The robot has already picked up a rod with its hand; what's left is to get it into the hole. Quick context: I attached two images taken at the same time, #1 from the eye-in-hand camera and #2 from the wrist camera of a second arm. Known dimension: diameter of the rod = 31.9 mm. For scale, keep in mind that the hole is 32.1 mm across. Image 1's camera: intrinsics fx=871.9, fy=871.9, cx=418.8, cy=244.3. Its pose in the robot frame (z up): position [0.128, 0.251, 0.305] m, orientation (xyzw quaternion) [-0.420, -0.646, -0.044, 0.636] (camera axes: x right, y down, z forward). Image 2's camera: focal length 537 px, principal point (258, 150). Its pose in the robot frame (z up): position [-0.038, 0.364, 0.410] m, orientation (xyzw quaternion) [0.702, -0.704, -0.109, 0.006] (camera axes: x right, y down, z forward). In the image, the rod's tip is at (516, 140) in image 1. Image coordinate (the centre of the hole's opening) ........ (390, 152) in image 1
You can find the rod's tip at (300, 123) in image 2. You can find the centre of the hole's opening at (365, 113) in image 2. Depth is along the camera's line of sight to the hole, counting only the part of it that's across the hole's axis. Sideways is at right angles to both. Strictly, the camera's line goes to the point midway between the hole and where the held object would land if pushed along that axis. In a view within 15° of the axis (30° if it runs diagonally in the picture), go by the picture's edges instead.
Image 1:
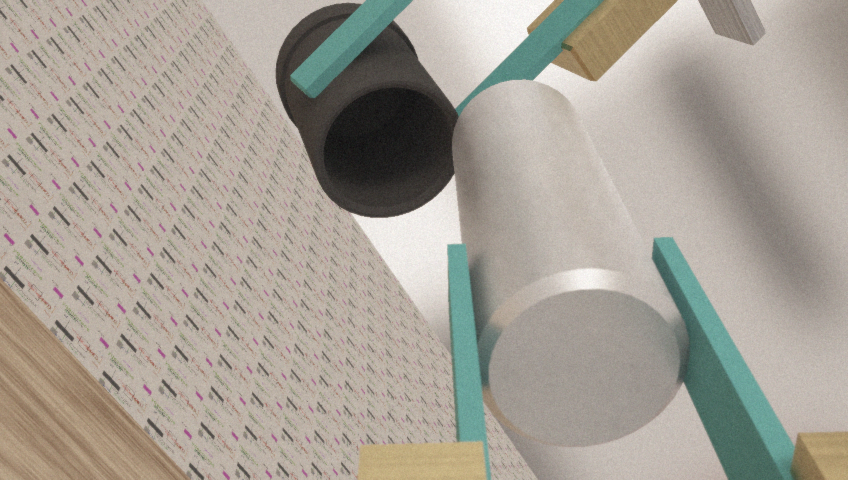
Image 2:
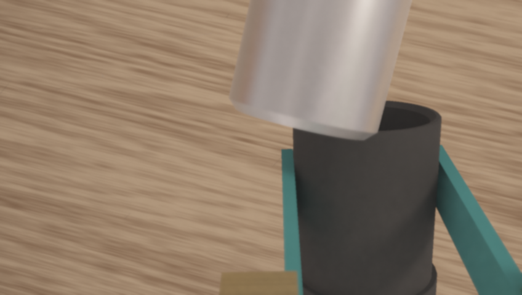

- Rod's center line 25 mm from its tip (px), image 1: (528, 180)
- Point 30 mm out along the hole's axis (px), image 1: (425, 214)
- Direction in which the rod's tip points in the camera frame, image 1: [0.00, -0.46, 0.89]
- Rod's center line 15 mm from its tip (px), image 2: (317, 53)
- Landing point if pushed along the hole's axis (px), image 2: (300, 142)
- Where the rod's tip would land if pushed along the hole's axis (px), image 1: (510, 133)
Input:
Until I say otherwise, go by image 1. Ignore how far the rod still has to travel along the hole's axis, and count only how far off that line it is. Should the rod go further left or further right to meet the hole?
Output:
left
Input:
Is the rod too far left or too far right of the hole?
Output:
right
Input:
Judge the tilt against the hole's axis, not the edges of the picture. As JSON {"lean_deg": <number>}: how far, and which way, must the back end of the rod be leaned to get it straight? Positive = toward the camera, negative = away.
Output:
{"lean_deg": -14}
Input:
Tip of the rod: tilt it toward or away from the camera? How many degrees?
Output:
Toward, 14°
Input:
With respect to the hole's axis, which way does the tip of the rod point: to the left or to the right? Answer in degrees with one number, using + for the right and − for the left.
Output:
10
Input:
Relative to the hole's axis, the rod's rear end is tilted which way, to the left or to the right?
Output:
Left
